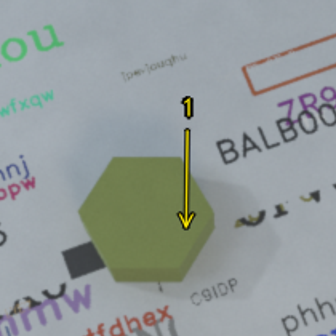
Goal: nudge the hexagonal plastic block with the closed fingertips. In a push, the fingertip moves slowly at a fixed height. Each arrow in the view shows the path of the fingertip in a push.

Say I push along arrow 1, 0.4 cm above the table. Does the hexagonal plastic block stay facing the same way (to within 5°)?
No.

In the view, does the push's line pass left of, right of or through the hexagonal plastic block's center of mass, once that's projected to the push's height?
Right of it

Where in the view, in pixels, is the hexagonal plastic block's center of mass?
(147, 220)

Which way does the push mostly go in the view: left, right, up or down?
down
